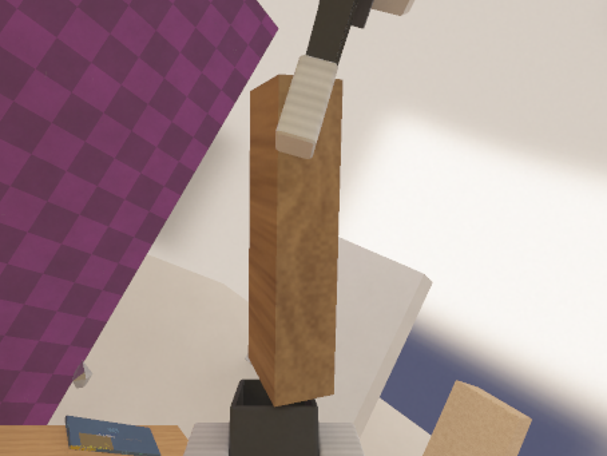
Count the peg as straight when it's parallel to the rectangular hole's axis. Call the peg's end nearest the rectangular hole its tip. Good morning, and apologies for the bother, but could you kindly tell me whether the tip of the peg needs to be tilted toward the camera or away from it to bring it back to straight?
Toward
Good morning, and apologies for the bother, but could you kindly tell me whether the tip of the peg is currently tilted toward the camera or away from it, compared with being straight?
Away
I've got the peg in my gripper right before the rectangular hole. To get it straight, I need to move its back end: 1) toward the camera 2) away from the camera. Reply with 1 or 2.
2
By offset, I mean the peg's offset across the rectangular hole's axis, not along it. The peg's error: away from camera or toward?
Toward the camera.
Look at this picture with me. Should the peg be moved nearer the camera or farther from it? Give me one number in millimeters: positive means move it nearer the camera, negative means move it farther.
-5 mm
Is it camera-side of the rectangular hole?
Yes.
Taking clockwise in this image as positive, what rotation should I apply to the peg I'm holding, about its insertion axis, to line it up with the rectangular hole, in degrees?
+19°
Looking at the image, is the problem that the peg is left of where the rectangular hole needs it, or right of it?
It's right of it.
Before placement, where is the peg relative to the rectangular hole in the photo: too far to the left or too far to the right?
It's too far to the right.
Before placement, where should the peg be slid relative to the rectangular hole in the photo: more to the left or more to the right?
It should be slid more to the left.
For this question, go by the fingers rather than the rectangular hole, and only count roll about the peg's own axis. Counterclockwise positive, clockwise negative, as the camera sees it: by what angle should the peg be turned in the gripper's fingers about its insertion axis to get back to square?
-19°
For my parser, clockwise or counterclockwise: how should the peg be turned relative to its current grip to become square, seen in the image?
clockwise
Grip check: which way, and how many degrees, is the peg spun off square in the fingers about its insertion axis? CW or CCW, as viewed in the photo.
CCW 19°
